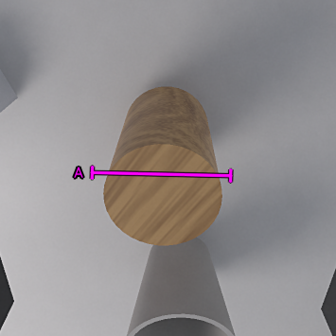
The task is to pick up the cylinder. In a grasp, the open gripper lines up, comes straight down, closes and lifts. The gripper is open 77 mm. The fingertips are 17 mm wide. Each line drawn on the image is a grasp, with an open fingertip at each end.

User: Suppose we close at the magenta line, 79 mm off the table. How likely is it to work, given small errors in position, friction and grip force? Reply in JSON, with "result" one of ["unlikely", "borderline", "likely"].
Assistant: {"result": "likely"}
